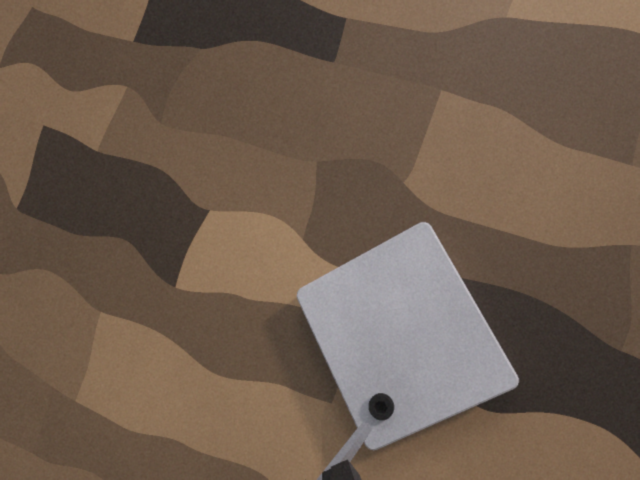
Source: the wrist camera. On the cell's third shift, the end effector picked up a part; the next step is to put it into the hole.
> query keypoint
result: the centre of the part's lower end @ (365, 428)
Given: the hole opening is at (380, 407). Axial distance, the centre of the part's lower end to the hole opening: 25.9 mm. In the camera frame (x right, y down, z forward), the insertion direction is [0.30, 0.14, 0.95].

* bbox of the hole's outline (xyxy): [374, 401, 386, 413]
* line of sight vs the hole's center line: 16°
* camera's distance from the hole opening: 16.3 cm
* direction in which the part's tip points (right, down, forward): [0.30, 0.12, 0.95]
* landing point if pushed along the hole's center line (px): (380, 408)
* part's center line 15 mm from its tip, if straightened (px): (353, 444)
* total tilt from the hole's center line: 1°
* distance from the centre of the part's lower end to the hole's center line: 0.3 mm
